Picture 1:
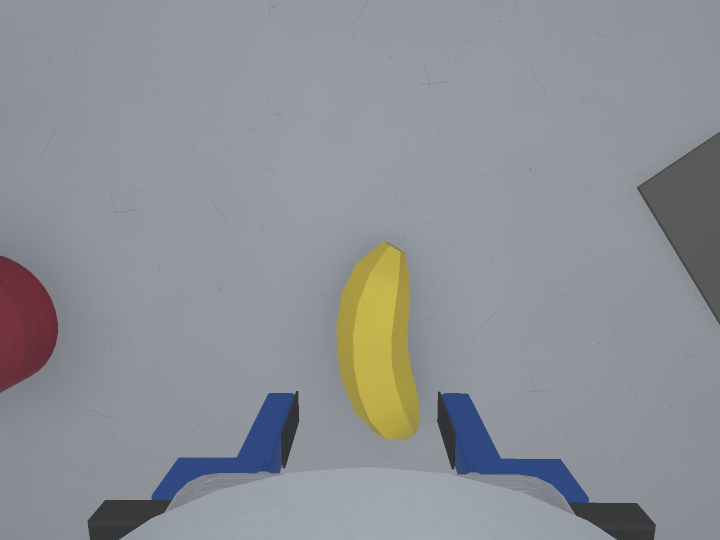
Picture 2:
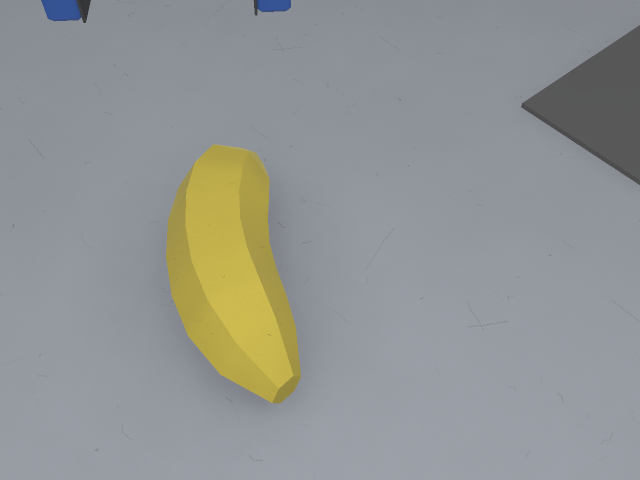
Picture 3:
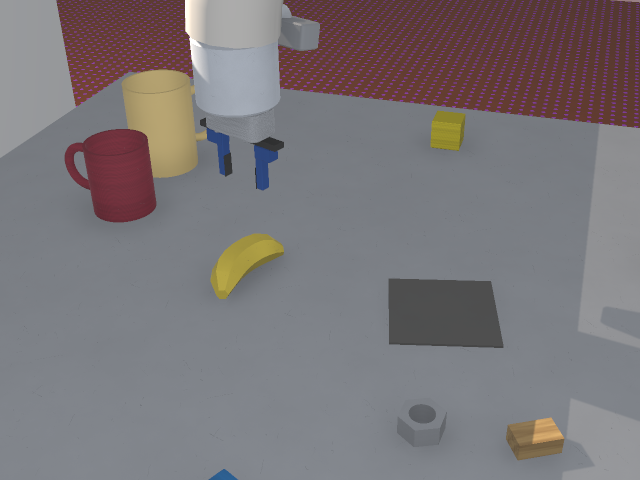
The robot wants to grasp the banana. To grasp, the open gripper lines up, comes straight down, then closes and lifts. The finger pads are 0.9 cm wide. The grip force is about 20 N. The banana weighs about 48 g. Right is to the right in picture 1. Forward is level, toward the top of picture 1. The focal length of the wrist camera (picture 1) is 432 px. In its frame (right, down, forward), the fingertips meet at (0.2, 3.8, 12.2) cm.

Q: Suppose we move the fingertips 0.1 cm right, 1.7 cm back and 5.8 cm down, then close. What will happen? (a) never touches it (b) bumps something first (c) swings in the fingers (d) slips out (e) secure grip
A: a

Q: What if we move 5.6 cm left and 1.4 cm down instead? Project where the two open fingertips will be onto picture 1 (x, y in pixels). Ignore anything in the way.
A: (129, 382) and (251, 383)

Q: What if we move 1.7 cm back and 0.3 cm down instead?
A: (301, 454) and (434, 455)

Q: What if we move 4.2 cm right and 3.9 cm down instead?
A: (428, 356) and (535, 356)
